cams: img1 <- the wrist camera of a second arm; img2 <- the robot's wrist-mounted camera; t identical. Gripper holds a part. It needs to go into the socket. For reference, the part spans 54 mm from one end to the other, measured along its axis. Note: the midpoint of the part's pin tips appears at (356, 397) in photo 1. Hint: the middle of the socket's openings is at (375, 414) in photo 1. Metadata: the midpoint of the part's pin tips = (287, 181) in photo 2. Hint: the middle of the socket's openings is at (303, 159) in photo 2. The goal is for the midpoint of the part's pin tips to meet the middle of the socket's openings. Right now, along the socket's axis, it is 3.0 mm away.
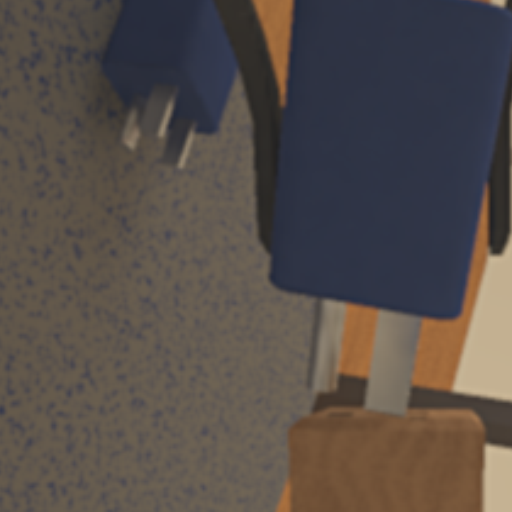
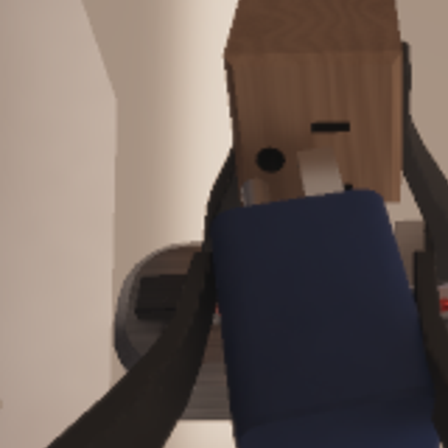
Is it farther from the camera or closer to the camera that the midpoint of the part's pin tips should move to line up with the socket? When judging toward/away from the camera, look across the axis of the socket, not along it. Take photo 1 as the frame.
farther

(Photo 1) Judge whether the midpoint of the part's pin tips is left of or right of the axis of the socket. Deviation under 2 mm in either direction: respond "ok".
left

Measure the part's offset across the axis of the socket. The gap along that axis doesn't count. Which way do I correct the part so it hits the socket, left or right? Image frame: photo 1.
right
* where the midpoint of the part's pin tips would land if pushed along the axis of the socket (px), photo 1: (356, 415)
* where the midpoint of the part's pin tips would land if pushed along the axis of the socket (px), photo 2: (288, 172)
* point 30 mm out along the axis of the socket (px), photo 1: (373, 223)
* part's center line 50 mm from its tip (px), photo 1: (406, 40)
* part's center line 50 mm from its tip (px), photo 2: (338, 429)
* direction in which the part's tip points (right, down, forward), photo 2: [-0.20, -0.72, 0.66]

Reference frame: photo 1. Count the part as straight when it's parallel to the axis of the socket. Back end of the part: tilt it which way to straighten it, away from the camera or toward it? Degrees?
Away from the camera, 14°

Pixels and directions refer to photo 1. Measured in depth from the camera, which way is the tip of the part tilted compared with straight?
Away from the camera

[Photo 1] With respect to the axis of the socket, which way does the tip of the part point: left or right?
left

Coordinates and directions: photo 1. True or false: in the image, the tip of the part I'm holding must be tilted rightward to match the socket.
True

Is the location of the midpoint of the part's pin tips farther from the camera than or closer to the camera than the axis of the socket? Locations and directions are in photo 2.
farther
